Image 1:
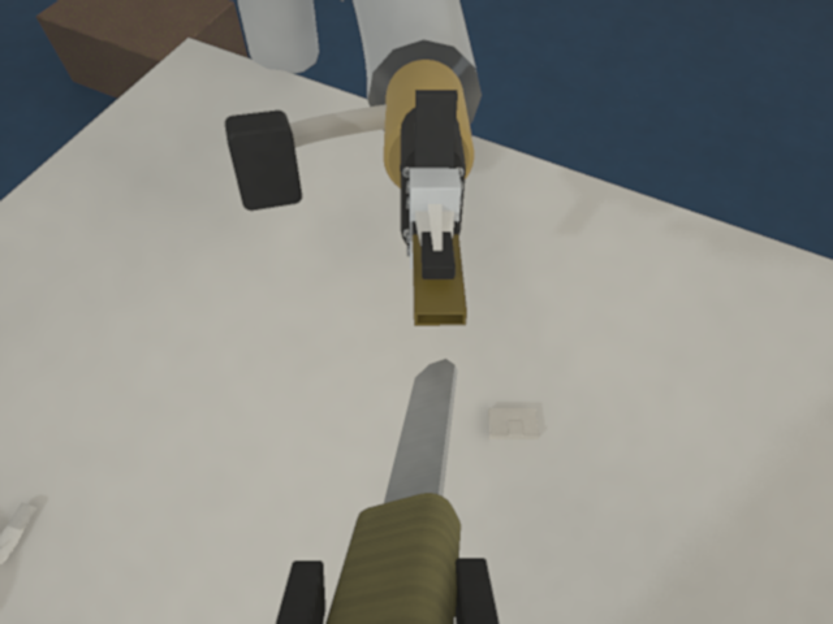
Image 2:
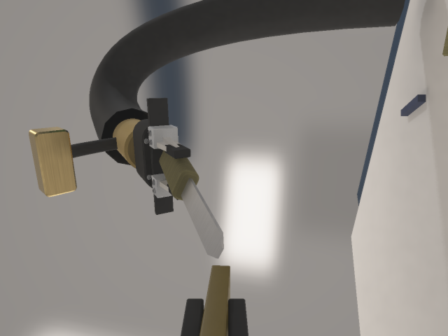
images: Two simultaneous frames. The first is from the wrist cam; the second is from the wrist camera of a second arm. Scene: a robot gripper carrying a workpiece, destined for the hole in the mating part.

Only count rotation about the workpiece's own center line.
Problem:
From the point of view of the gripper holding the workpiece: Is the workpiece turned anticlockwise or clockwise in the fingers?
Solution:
Anticlockwise
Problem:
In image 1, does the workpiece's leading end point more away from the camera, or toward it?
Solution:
Away
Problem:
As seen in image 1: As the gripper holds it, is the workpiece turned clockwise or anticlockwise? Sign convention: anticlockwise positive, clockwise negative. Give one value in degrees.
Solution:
+25
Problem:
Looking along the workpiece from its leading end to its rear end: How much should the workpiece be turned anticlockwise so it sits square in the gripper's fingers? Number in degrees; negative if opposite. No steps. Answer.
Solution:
+25
